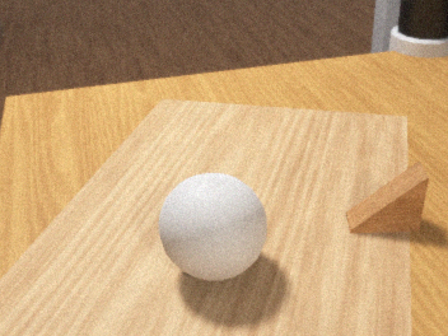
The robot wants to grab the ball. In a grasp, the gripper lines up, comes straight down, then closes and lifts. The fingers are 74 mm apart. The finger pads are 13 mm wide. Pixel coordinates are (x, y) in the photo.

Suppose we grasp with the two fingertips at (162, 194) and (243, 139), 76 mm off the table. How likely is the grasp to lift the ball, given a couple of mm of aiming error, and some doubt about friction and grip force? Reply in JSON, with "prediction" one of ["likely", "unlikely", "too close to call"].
{"prediction": "unlikely"}
